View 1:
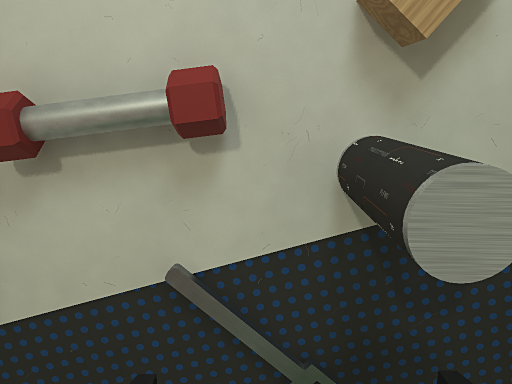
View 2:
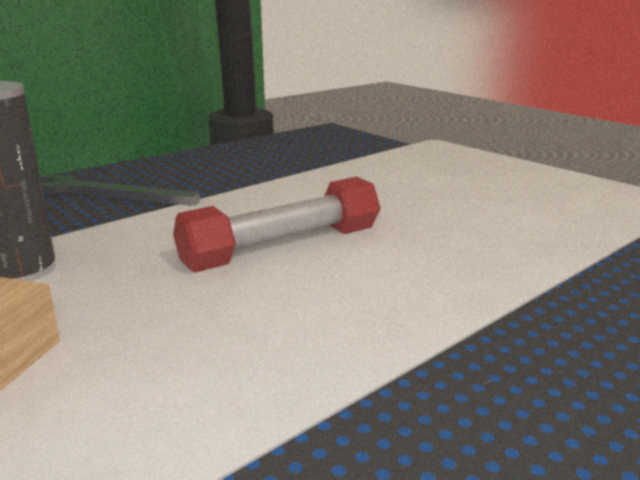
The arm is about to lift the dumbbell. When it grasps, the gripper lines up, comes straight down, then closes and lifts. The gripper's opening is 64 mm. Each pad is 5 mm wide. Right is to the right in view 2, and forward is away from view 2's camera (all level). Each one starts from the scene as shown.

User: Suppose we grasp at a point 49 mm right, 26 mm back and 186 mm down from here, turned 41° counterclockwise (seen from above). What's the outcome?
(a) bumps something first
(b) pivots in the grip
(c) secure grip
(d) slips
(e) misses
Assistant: d

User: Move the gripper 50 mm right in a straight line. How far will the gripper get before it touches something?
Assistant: All the way
